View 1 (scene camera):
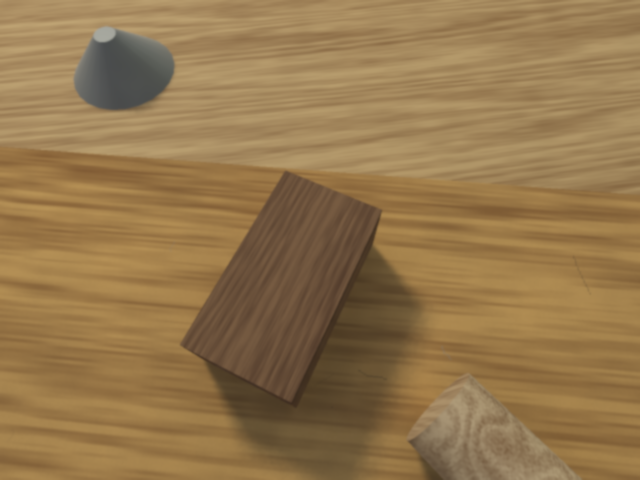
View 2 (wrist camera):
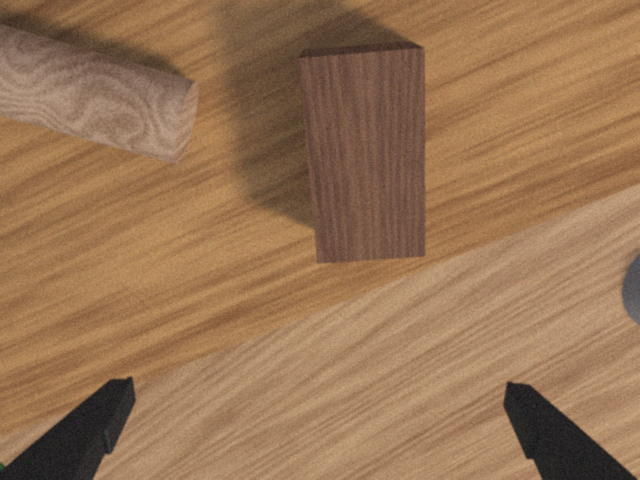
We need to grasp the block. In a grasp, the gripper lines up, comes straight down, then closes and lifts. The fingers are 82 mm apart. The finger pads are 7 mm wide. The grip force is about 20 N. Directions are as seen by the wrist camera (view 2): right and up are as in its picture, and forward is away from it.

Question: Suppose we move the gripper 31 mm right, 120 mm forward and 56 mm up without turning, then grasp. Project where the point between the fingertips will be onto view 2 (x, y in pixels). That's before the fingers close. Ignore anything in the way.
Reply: [390, 187]

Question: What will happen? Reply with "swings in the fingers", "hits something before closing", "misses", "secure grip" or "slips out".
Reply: secure grip

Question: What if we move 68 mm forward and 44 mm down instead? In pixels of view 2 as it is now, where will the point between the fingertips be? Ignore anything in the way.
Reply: [319, 464]

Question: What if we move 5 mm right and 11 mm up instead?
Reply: [341, 341]

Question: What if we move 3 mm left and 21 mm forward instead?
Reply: [306, 369]
